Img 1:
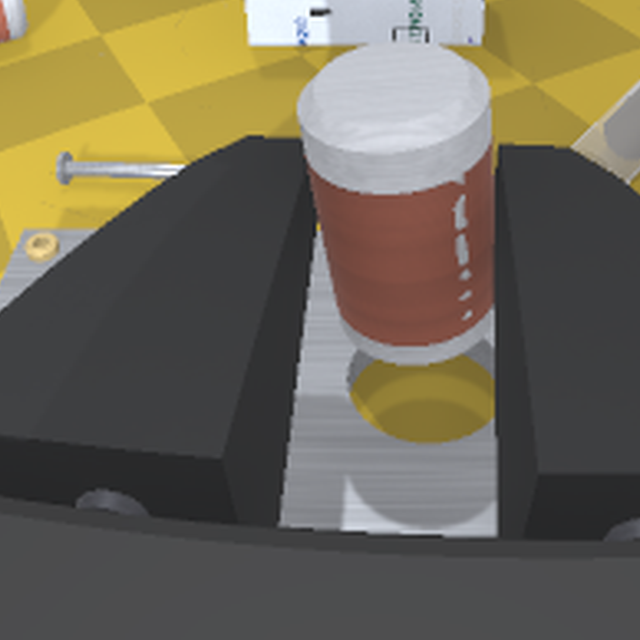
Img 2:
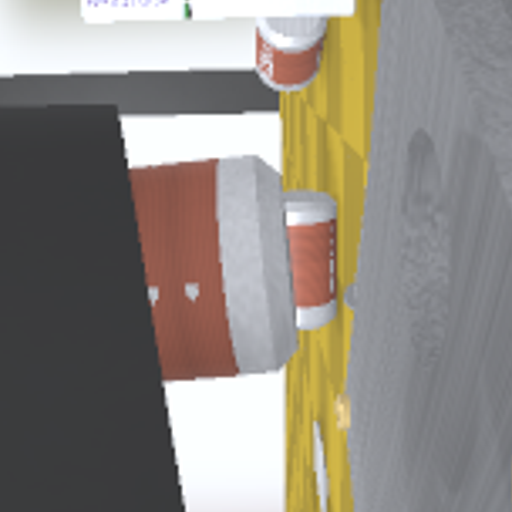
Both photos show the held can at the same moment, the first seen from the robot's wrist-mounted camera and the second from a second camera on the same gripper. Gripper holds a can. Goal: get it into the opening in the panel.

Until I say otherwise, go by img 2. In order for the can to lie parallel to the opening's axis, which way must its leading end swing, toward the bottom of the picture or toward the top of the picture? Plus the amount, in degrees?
5° down
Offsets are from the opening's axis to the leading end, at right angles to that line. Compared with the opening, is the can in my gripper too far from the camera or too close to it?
It's too far from the camera.
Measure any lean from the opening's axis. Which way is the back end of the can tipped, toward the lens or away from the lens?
Away from the lens
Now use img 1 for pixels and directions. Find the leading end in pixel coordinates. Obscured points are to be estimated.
[419, 314]
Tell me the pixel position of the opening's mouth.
[427, 378]
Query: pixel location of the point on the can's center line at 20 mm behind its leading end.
[405, 195]
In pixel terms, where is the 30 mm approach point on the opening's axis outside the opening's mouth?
[436, 212]
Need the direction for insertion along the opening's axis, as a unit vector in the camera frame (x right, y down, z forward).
[0.00, 0.77, 0.64]
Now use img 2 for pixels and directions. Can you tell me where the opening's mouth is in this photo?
[421, 249]
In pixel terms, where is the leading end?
[289, 260]
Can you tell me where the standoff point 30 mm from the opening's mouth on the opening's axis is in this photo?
[98, 257]
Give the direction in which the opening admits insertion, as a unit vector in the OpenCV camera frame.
[1.00, -0.02, -0.02]
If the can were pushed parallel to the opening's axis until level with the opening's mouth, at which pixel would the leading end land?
[419, 255]
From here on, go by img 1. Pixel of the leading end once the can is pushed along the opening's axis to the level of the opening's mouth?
[417, 374]
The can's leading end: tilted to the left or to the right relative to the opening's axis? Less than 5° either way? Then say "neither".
right
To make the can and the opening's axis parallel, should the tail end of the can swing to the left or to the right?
right
